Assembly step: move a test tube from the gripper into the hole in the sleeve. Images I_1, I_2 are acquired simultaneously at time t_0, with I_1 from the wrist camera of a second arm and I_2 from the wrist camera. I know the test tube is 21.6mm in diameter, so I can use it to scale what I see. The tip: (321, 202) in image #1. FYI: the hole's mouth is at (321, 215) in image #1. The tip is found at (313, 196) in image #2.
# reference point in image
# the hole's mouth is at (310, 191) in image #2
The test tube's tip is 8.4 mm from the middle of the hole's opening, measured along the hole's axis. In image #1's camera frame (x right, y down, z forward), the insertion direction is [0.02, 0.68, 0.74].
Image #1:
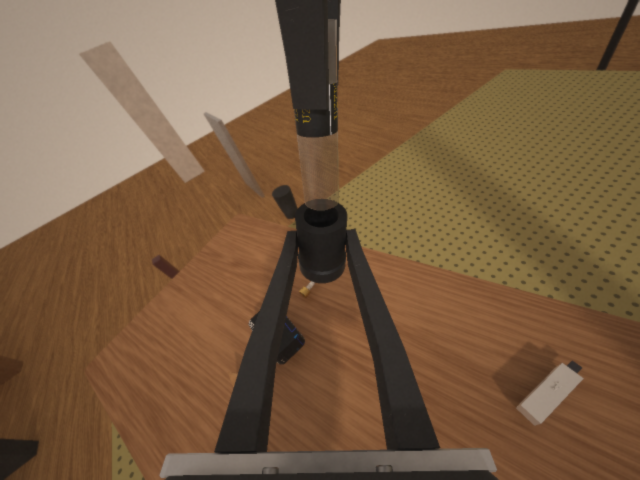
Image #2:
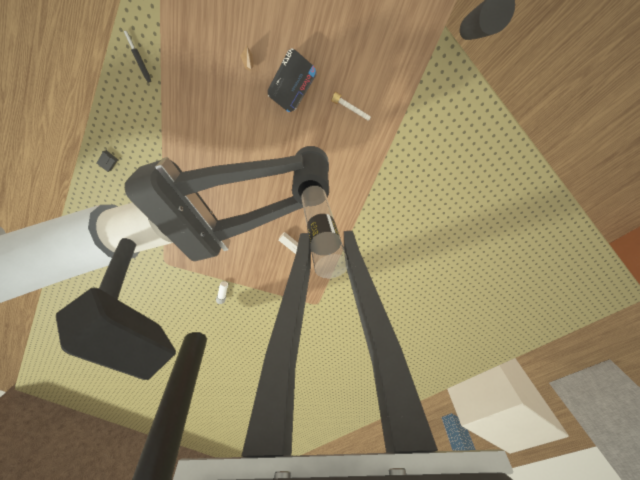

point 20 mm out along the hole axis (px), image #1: (320, 189)
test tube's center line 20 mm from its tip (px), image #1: (319, 172)
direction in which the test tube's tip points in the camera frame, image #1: [0.06, 0.78, 0.63]
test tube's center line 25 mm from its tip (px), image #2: (317, 212)
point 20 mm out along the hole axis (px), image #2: (310, 204)
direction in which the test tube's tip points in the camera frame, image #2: [-0.15, -0.65, 0.75]
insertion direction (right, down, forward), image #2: [-0.02, -0.71, 0.70]
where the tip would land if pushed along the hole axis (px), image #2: (313, 191)
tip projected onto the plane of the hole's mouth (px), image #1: (322, 212)

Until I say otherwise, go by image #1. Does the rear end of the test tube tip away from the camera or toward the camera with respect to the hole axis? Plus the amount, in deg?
9° away

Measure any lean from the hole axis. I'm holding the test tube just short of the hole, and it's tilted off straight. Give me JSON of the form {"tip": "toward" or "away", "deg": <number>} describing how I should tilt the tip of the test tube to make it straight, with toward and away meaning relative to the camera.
{"tip": "away", "deg": 9}

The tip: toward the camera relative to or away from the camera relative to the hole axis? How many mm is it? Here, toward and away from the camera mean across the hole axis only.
2.7 mm away

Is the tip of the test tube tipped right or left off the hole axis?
right

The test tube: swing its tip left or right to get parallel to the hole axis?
left
